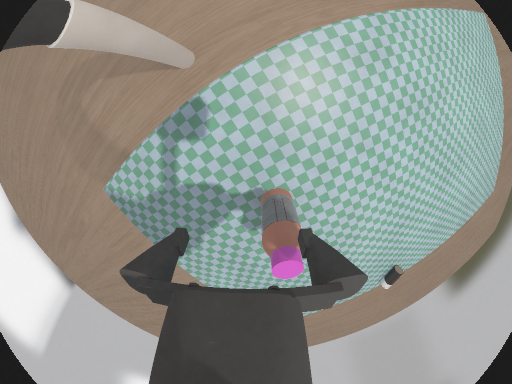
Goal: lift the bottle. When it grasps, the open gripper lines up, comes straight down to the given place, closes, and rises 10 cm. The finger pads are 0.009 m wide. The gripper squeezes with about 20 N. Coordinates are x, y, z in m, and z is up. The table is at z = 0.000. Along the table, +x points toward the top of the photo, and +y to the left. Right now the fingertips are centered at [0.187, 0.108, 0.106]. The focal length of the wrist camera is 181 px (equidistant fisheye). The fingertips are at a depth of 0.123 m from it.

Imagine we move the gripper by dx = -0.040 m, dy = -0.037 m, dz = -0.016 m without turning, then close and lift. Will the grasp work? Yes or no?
Yes

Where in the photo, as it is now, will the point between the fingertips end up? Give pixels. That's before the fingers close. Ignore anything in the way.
[285, 254]

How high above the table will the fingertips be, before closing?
0.091 m

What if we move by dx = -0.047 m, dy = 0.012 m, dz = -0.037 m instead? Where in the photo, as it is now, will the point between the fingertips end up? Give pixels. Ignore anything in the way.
[235, 242]

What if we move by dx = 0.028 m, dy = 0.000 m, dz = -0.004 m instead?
[240, 197]

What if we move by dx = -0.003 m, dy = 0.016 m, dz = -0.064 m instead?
[230, 192]

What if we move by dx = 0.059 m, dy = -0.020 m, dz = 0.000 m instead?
[275, 152]

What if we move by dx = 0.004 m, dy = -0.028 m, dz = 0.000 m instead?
[282, 230]

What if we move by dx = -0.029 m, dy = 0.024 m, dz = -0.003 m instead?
[215, 257]

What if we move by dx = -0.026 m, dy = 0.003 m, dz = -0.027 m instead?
[241, 235]

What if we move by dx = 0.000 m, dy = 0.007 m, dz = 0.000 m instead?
[231, 235]
